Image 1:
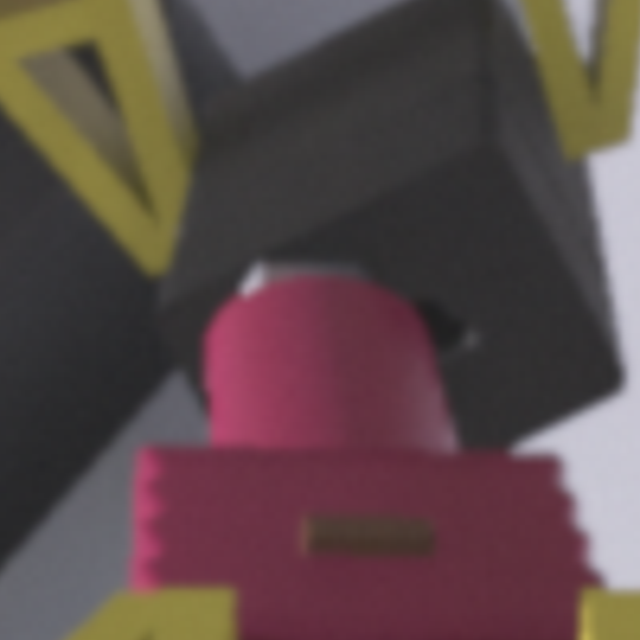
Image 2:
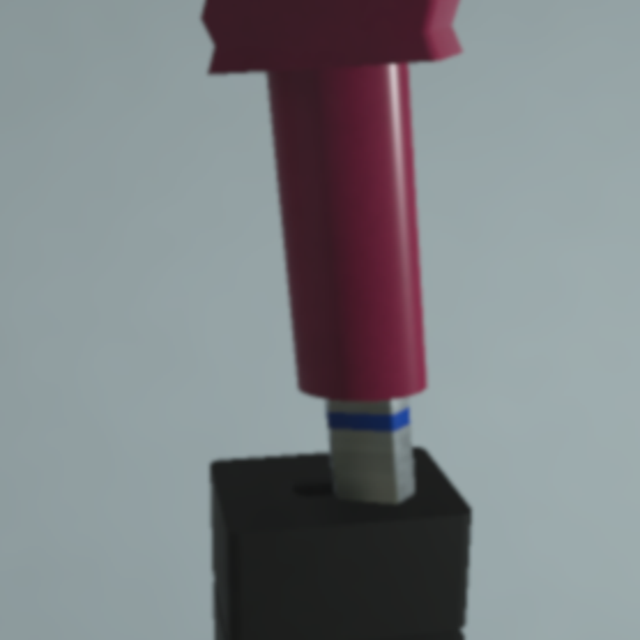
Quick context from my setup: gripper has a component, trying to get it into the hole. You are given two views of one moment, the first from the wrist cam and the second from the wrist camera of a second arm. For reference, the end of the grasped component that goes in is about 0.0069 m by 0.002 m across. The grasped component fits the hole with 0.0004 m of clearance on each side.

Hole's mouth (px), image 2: (335, 485)
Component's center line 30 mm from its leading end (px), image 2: (339, 111)
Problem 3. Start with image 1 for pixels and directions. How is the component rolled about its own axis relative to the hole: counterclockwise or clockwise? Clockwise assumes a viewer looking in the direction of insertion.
Clockwise
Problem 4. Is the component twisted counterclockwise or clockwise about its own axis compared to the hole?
Clockwise
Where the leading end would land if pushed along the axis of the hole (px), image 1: (310, 274)
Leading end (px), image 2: (370, 496)
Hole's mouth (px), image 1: (391, 350)
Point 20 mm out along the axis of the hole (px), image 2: (337, 251)
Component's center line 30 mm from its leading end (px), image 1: (343, 514)
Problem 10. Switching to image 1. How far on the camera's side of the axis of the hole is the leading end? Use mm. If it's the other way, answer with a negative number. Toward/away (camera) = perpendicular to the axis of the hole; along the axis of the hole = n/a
3.7
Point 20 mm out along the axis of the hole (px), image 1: (386, 524)
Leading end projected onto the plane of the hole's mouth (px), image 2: (370, 511)
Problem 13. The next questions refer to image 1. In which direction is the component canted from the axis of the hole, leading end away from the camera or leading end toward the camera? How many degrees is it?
Away, 3°
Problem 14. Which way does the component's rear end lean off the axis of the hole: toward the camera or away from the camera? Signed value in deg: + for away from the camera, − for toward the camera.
-3
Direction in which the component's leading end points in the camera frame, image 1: [-0.07, -0.10, 0.99]
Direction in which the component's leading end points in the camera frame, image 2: [0.08, 0.94, 0.33]
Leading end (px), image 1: (309, 283)
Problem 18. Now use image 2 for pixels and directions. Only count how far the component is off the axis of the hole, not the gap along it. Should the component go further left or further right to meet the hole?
left
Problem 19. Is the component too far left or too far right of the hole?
right
